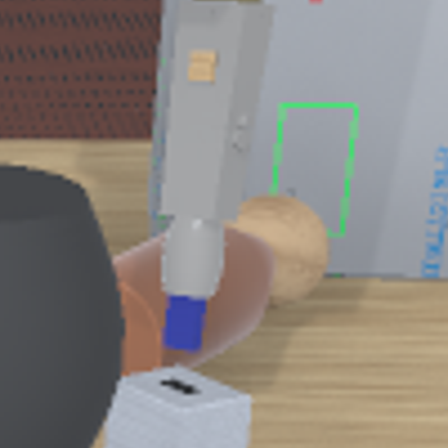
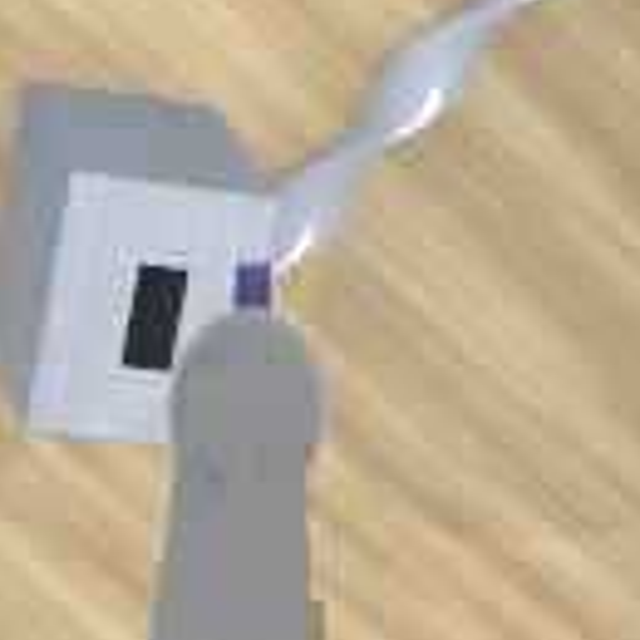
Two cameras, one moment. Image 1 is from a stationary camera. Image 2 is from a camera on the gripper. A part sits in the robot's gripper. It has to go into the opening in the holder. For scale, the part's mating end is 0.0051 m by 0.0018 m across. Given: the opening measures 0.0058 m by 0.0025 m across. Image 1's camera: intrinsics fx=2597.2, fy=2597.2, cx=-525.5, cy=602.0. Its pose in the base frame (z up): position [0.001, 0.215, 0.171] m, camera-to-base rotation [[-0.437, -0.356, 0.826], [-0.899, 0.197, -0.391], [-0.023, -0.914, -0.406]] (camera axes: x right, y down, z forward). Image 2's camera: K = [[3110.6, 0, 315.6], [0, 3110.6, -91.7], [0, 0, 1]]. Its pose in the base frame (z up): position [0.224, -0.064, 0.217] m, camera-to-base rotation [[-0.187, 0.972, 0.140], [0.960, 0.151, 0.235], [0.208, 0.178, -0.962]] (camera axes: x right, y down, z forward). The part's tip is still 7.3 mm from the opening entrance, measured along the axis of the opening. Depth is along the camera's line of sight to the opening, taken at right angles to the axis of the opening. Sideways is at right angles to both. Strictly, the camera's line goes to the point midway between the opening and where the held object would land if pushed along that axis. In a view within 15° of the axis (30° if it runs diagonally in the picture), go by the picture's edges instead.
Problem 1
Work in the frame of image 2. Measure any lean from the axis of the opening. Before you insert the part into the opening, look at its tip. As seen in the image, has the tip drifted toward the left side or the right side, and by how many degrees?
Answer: The right side, 13 degrees
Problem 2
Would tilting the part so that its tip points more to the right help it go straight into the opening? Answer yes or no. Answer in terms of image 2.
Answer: no
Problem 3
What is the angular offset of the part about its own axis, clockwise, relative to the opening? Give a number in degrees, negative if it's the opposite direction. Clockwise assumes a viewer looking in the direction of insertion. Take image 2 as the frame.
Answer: -12
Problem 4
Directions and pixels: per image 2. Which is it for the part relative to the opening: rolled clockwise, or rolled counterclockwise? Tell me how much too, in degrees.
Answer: 12° counterclockwise
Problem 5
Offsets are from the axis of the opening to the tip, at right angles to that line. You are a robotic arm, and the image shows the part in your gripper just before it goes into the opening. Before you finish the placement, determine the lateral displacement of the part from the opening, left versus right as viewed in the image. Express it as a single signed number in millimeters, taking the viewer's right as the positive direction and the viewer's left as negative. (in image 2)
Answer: +5.2 mm
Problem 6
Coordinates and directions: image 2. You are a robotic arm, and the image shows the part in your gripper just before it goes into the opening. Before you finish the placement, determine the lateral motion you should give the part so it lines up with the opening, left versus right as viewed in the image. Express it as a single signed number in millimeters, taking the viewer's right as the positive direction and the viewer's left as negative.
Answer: -5.2 mm
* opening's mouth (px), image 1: [180, 386]
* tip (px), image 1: [180, 349]
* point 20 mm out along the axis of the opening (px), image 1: [192, 251]
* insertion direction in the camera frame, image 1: [0.02, 0.91, 0.41]
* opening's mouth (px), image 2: [155, 318]
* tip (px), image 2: [253, 303]
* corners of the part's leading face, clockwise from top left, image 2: [236, 261], [269, 261], [270, 345], [237, 345]
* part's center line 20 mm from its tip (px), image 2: [245, 468]
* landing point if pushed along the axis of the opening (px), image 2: [229, 265]
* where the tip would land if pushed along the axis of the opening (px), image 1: [176, 398]
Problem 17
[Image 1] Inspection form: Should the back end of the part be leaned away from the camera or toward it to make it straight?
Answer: The back end should be leaned 13° toward the camera.
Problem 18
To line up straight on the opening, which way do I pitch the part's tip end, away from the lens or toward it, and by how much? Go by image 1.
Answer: Away from the lens, 13°
